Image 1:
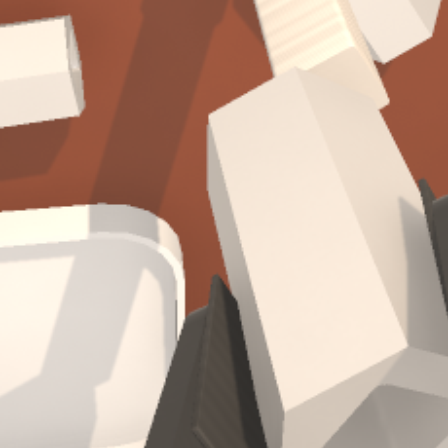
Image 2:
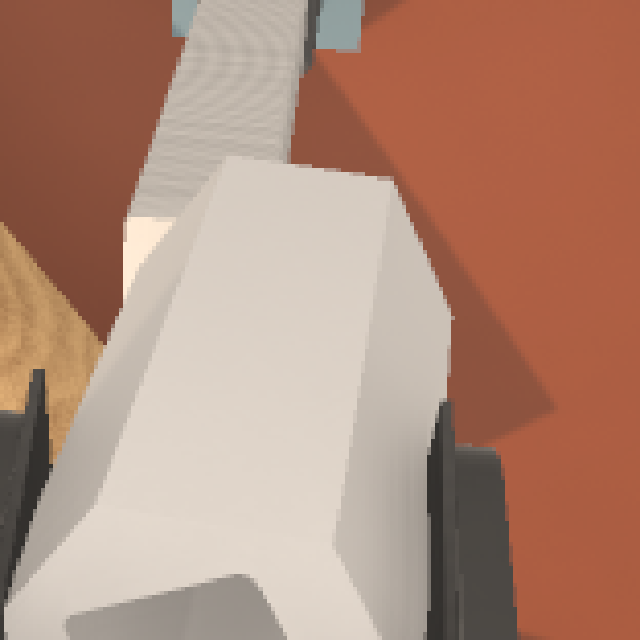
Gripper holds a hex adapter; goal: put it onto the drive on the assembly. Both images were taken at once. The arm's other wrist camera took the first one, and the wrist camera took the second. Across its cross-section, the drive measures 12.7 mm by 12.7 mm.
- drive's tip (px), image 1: (334, 95)
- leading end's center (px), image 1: (289, 143)
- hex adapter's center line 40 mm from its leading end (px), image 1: (370, 371)
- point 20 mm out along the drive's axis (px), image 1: (366, 192)
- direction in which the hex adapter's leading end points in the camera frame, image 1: [-0.23, -0.54, 0.81]
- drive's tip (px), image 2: (194, 285)
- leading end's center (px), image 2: (295, 288)
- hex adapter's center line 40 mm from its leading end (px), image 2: (219, 590)
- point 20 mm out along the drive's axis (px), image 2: (164, 414)
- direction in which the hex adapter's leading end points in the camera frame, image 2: [0.21, -0.57, 0.79]
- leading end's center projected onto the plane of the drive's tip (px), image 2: (297, 275)
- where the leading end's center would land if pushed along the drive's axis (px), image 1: (286, 132)
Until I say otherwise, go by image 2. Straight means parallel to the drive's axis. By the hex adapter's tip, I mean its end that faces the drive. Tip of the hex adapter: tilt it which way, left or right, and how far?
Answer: 4° to the left
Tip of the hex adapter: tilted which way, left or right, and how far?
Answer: 4° to the right
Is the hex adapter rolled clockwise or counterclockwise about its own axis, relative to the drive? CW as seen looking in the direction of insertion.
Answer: counterclockwise
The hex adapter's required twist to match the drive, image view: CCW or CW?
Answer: CW
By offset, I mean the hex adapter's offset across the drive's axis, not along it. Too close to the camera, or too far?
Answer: Too close.
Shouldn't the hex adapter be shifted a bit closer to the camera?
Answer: No
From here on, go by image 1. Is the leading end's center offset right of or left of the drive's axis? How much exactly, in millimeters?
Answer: left, 8.1 mm
